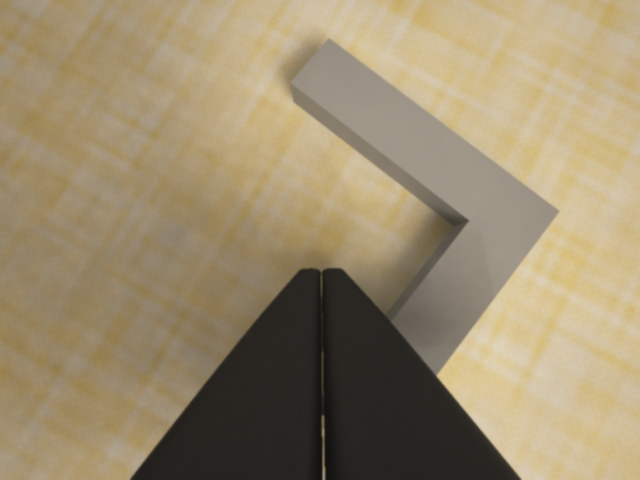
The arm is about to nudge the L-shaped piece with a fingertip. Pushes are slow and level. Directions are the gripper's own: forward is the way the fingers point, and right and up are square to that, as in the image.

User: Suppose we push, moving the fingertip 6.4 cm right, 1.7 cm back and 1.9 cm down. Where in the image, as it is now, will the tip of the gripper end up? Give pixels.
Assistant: [567, 376]

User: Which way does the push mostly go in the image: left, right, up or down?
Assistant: right

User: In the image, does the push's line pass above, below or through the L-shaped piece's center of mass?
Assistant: Below it

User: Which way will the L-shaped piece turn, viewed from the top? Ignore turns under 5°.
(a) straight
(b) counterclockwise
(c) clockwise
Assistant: b
